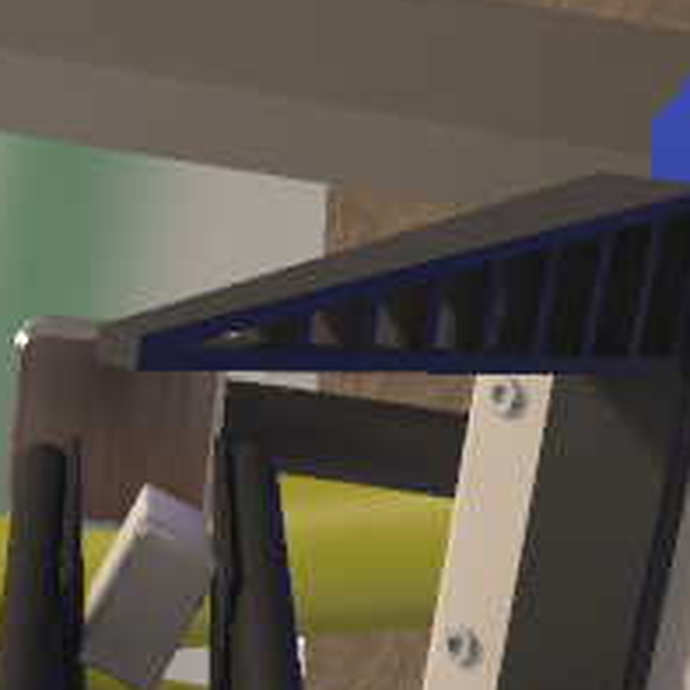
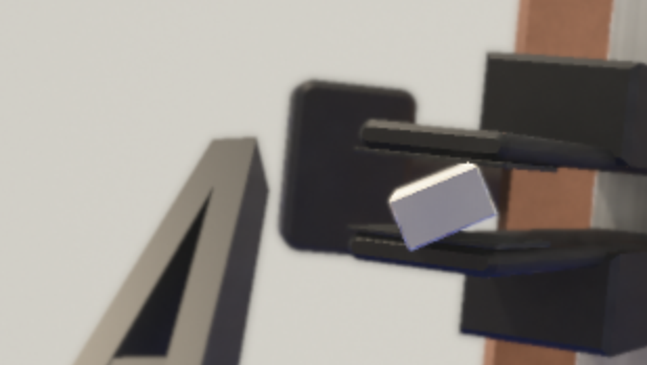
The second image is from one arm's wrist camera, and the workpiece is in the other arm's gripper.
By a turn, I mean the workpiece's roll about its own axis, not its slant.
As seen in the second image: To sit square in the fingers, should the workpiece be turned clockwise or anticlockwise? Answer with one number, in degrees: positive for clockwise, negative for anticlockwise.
28
